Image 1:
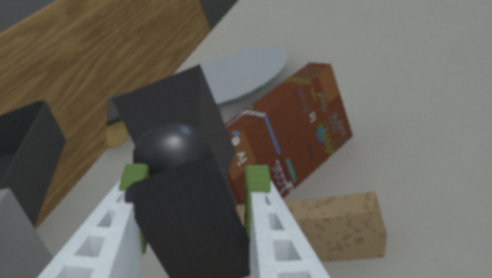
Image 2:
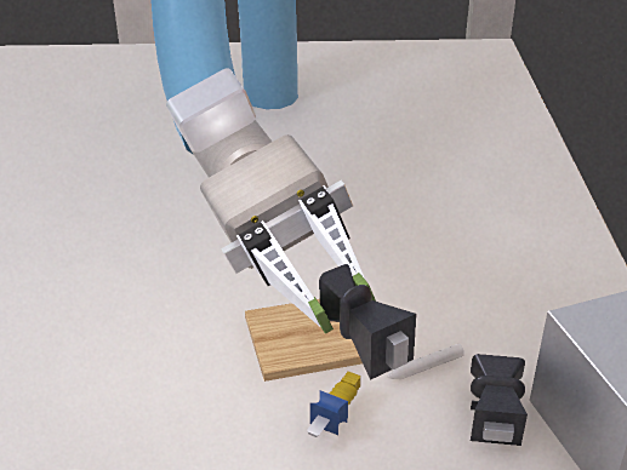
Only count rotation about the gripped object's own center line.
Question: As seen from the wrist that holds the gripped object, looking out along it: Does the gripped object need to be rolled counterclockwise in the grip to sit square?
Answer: No
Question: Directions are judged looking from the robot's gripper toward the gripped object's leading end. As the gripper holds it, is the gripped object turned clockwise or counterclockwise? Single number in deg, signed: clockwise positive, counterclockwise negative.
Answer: -20
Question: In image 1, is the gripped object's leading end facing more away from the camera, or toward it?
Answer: Away
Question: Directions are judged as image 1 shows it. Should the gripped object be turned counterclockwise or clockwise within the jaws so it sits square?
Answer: Clockwise
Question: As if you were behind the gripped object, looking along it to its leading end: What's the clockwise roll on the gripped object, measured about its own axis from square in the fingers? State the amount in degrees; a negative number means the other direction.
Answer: -20
